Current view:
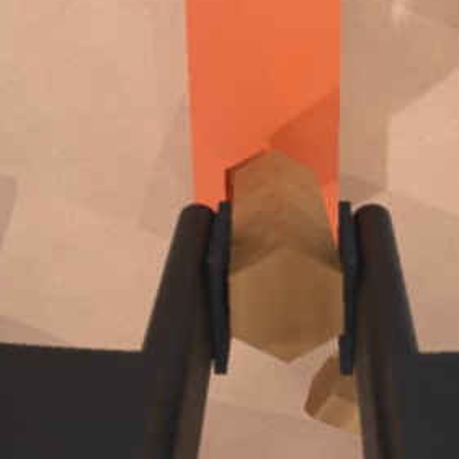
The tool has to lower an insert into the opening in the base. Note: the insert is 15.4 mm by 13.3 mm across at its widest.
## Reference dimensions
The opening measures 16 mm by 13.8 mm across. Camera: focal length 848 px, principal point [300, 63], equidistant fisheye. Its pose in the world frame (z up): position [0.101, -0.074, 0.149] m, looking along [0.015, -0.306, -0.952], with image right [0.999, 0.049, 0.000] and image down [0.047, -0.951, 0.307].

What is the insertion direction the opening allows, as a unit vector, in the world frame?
[0.00, 0.00, -1.00]
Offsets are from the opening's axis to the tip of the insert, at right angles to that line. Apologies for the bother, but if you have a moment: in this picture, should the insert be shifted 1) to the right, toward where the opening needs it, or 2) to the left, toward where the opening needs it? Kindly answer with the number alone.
2
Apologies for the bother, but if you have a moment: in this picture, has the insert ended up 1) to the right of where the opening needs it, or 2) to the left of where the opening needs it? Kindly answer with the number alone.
1
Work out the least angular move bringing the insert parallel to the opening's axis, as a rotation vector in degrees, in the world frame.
[9, -3, 0]
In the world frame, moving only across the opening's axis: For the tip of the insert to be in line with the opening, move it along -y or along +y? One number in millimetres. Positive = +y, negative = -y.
-3.4
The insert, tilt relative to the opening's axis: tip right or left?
Left
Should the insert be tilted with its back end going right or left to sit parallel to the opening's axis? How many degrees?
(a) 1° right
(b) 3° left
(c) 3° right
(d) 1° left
b
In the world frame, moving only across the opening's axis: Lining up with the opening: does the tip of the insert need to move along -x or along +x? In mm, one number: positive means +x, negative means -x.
-2.1
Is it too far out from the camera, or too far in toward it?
Too far in toward the camera, 3.5 mm.
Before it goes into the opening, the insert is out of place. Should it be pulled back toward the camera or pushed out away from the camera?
Pushed out
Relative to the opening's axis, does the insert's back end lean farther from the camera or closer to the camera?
Closer
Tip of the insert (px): [275, 193]
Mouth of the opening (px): [264, 190]
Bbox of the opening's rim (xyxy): [224, 152, 303, 227]
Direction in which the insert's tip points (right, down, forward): [-0.06, -0.15, 0.99]
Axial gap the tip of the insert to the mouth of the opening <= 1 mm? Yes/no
No
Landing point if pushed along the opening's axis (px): [276, 173]
